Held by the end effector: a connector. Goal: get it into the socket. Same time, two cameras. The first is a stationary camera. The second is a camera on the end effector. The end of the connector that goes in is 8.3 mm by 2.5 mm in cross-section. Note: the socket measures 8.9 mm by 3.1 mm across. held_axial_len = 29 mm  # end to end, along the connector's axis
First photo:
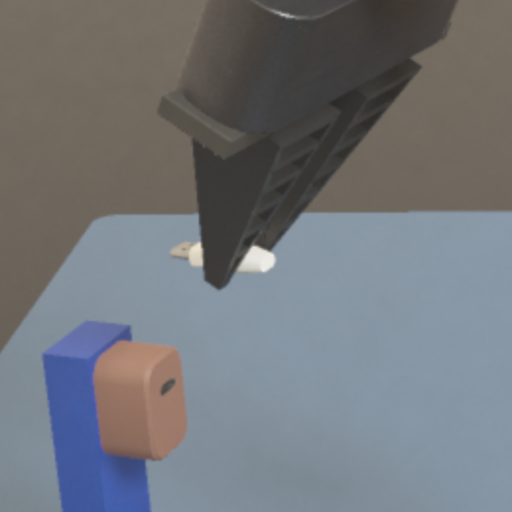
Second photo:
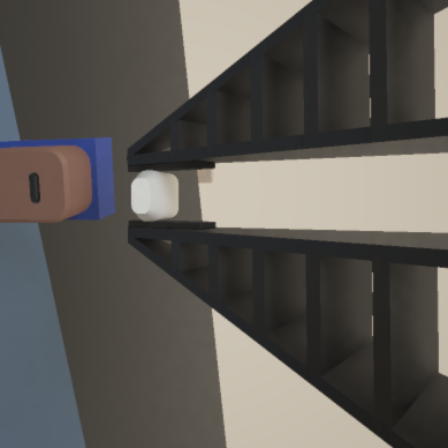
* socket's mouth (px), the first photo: (167, 386)
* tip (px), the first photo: (178, 249)
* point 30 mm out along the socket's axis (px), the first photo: (263, 398)
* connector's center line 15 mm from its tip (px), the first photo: (223, 256)
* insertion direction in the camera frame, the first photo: [-0.92, -0.11, 0.38]
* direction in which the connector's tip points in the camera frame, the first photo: [-0.86, -0.15, 0.48]
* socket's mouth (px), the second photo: (34, 188)
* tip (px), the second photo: (173, 195)
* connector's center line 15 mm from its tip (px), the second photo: (158, 195)
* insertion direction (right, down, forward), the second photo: [0.22, -0.12, 0.97]
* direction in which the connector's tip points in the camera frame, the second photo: [0.22, 0.01, 0.98]
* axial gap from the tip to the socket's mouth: 6.9 mm
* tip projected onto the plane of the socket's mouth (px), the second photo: (179, 192)
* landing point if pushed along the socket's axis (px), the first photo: (156, 247)
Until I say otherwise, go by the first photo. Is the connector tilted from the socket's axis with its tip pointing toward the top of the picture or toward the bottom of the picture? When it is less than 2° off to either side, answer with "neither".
up
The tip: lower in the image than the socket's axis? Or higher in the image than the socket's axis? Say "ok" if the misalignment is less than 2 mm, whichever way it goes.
higher
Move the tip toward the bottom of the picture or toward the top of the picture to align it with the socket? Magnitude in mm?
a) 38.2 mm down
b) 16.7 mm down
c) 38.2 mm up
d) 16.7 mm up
a
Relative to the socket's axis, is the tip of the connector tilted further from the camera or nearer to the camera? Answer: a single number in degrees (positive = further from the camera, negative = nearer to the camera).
7
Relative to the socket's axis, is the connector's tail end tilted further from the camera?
no
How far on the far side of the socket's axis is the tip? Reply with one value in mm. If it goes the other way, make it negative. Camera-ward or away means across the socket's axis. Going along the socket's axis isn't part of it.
-15.9
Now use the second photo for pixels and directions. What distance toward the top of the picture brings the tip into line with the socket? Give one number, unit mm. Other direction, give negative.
13.3
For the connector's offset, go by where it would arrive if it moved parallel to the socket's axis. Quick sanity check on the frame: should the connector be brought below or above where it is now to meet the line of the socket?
Above
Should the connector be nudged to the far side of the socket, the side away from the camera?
Yes
